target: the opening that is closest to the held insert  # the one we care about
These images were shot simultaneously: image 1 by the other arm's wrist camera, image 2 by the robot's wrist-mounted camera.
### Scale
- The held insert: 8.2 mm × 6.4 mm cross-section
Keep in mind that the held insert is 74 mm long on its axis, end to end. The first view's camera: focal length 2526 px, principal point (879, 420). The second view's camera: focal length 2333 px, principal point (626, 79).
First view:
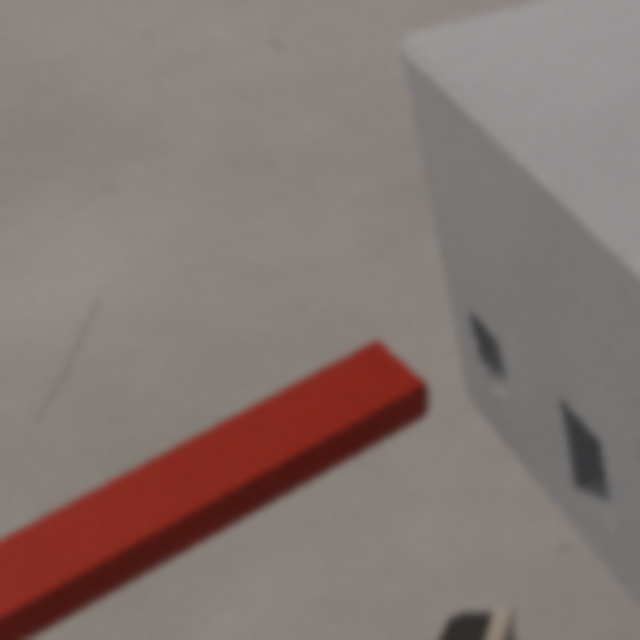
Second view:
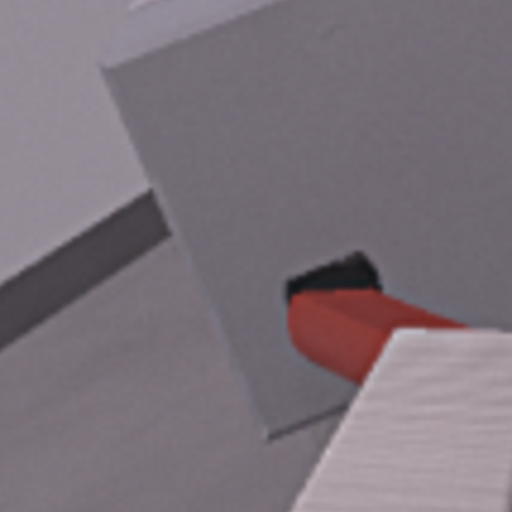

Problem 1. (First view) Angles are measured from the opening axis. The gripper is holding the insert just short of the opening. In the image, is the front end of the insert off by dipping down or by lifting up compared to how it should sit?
up
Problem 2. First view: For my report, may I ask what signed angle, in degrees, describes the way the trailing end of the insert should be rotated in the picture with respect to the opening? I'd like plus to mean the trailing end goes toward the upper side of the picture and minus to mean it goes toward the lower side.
+10°
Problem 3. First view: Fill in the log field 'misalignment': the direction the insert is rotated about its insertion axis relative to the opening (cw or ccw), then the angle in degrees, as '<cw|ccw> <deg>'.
cw 23
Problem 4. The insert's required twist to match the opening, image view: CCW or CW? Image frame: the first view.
CCW
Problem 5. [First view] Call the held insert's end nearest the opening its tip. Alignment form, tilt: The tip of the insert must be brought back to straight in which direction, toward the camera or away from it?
The tip must be brought back 18° toward the camera.
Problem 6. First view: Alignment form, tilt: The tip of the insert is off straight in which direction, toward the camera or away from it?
The tip is off straight by 18° away from the camera.
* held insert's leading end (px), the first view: (402, 377)
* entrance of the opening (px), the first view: (487, 350)
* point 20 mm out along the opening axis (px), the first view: (272, 416)
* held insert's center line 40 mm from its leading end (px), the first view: (9, 592)
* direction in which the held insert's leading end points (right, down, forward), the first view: [0.67, -0.44, 0.60]
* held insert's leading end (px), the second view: (331, 317)
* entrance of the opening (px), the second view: (333, 292)
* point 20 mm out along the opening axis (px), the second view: (327, 356)
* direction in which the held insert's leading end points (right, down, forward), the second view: [-0.42, -0.04, 0.91]
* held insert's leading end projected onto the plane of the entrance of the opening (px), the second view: (334, 293)
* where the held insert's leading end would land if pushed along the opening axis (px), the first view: (488, 351)
